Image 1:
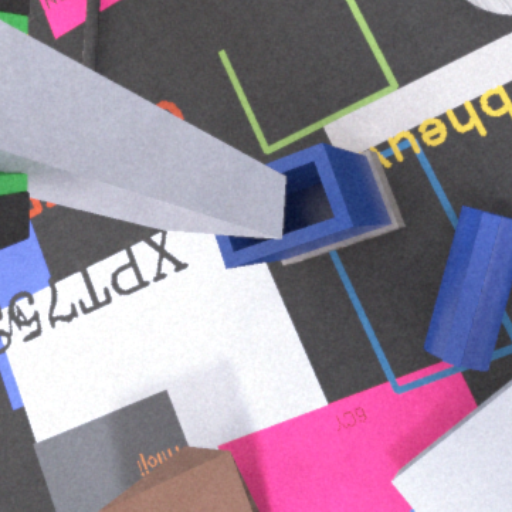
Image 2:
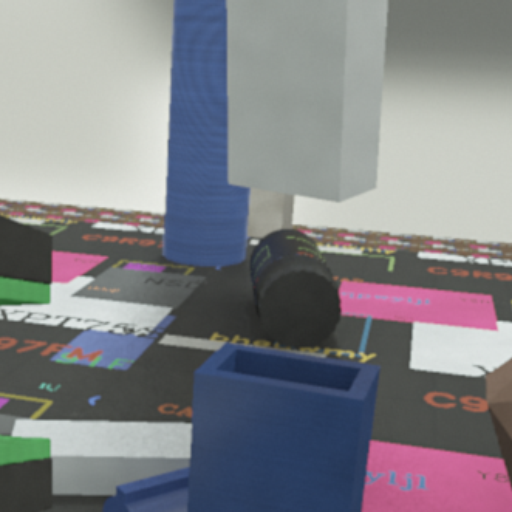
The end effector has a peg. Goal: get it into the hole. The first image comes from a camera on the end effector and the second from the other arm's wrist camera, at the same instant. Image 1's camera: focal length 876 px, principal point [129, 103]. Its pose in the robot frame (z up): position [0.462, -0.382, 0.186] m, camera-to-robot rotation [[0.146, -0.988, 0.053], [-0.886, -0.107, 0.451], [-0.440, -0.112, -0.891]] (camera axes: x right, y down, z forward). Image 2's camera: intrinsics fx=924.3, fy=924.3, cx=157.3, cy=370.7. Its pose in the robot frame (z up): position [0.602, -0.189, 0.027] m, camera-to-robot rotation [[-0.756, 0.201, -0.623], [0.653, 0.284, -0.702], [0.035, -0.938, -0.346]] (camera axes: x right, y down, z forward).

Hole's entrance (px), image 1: [273, 207]
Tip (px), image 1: [224, 204]
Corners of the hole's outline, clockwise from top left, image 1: [215, 197], [314, 160], [334, 217], [233, 252]
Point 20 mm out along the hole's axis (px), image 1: [249, 206]
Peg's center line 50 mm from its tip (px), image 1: [128, 169]
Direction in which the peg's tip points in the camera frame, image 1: [0.43, 0.22, 0.87]
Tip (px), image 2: [300, 186]
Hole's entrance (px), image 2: [289, 369]
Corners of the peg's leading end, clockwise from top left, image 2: [228, 183], [267, 171], [376, 188], [339, 202]
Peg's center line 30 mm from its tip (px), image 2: [304, 31]
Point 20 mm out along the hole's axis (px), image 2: [297, 281]
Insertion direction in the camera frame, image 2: [-0.04, 0.94, 0.35]
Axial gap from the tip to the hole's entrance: 40.1 mm
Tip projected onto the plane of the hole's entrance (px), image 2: [284, 368]
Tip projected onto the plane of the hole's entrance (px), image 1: [276, 205]
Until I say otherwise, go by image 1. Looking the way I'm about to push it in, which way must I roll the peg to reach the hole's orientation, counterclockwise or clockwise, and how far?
Counterclockwise, 21.9°.
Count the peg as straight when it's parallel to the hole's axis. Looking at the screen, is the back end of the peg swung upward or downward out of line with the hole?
upward
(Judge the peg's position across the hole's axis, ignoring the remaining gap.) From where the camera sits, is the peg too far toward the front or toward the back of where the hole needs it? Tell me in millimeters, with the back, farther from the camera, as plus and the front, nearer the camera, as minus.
-0.9 mm
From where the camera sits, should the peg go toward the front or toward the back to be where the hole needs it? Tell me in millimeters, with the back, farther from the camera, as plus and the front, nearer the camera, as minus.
+0.9 mm
